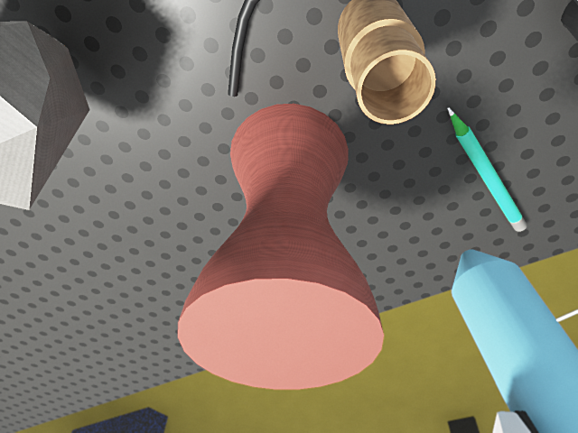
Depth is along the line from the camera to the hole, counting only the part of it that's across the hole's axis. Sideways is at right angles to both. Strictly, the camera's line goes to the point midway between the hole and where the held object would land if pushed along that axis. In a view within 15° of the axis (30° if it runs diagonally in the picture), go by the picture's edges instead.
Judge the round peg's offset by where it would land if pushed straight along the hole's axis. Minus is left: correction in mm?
-0.9 mm

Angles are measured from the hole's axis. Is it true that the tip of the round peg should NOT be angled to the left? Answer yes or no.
yes

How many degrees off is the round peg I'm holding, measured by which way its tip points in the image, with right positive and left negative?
-6°

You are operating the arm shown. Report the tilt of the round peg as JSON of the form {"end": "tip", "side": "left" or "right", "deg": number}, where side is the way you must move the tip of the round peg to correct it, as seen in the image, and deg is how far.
{"end": "tip", "side": "right", "deg": 6}

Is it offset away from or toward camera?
Away
